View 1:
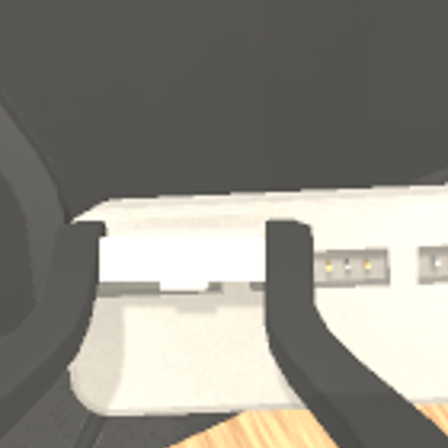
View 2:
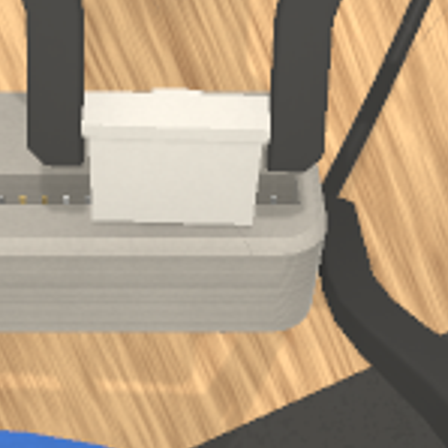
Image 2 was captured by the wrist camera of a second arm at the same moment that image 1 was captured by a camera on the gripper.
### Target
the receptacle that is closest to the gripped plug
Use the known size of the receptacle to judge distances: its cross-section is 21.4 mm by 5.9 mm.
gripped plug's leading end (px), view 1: (193, 247)
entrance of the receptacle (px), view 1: (152, 276)
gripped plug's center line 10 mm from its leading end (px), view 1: (187, 254)
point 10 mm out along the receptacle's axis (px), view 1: (144, 287)
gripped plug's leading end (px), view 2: (172, 208)
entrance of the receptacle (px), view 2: (219, 189)
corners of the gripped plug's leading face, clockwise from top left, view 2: (95, 191), (250, 196), (252, 226), (92, 222)
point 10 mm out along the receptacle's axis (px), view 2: (224, 134)
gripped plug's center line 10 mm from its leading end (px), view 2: (174, 155)
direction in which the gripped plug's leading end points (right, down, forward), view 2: [0.00, 0.65, 0.76]
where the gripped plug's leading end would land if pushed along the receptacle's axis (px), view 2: (172, 212)
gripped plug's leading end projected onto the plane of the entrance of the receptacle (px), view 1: (194, 246)

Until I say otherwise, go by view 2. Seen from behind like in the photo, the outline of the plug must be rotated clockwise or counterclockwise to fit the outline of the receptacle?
counterclockwise

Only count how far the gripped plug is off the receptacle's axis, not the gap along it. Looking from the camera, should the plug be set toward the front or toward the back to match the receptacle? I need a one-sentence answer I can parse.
It should be set toward the back.

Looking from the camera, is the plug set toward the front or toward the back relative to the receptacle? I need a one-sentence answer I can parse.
It is set toward the front.

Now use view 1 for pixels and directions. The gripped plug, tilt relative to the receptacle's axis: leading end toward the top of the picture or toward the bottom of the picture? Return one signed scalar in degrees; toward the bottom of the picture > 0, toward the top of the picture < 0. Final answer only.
2
